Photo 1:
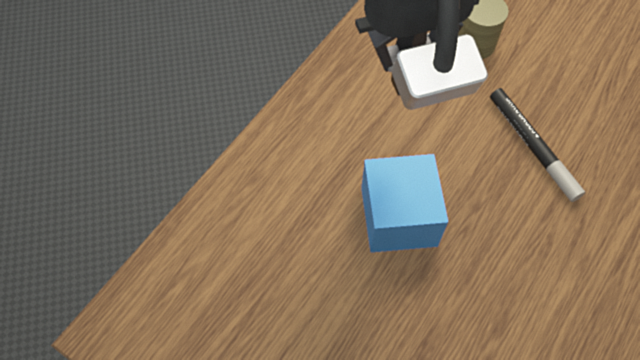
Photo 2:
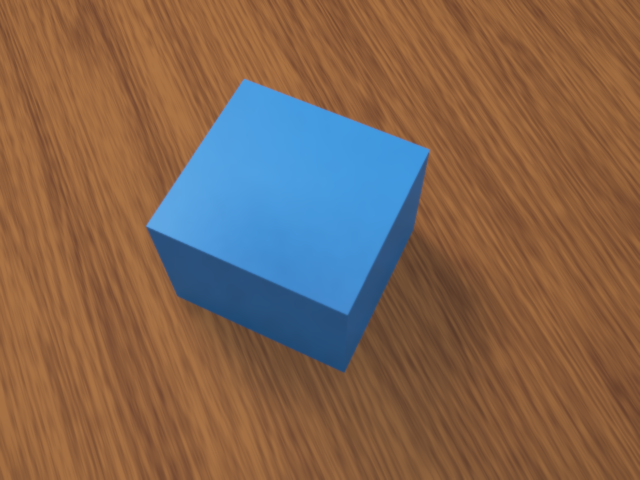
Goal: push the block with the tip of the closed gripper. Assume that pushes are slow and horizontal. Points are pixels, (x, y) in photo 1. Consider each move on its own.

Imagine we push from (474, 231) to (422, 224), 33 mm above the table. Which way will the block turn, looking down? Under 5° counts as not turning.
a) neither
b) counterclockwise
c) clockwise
c

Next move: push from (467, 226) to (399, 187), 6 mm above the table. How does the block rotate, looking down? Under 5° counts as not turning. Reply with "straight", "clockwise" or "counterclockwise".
counterclockwise

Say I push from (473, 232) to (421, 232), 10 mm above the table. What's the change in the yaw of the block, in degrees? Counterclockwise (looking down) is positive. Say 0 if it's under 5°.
-35

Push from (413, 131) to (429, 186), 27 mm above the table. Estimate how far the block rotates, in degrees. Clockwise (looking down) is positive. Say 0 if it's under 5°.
22

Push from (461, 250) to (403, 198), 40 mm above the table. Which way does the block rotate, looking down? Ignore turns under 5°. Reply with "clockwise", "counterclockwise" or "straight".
counterclockwise

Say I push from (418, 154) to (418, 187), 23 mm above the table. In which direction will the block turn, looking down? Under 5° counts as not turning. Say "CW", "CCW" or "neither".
CW

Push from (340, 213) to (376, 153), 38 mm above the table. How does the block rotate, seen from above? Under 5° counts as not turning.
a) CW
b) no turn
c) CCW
a
